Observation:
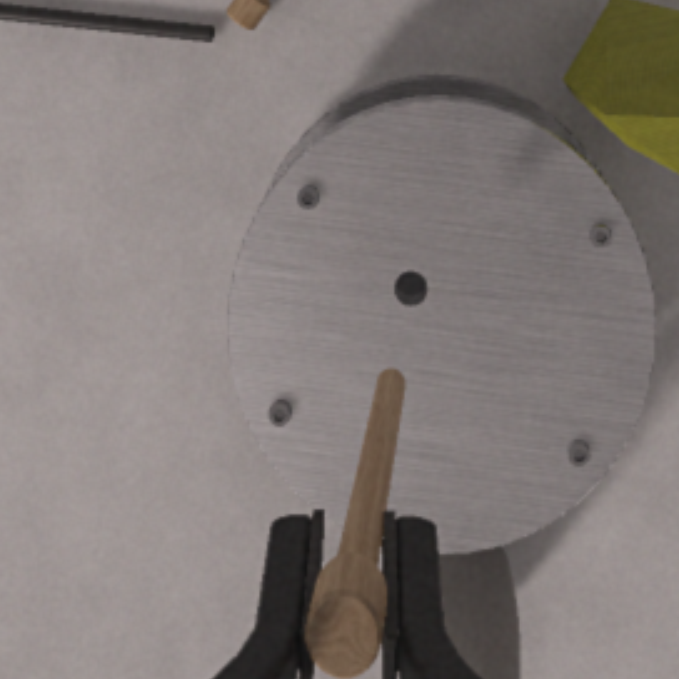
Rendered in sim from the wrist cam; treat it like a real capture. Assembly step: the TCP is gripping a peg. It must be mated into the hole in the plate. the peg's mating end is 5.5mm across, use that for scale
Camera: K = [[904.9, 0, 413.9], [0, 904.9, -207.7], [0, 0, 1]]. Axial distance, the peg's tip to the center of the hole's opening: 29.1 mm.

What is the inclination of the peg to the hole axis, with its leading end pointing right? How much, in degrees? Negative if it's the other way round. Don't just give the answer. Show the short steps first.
Leading end at [391, 384]
50 mm back along its center line: [361, 541]
If it were straight, that would be at [381, 585]
The difference has a component of 21.5 px left
At about 7.41 px/mm, that's 21.5 / 7.41 = 2.9 mm
Its tail end leans asin(2.9 / 50) = 3° that way, so its leading end points right
Final answer: 3

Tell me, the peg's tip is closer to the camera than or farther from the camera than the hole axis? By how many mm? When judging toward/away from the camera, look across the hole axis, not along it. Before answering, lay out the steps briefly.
Leading end at [391, 384], hole at [410, 288]
Gap along the axis ≈ 29.1 mm
Pushed straight in, it lands at [394, 313]
Its miss has a component of 25.1 px farther from the camera
Scale that way ≈ 4.76 px/mm
Offset = 25.1 / 4.76 = 5.3 mm
Final answer: farther, 5.3 mm

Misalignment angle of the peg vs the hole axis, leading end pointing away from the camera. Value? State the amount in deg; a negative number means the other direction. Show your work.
Leading end at [391, 384]
50 mm back along its center line: [361, 541]
If it were straight, that would be at [381, 585]
The difference has a component of 41.7 px closer to the camera
At about 8.05 px/mm, that's 41.7 / 8.05 = 5.2 mm
Its tail end leans asin(5.2 / 50) = 6° that way, so its leading end points farther from the camera
Final answer: 6
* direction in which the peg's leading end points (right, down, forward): [0.06, 0.21, 0.98]
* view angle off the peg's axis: 21°
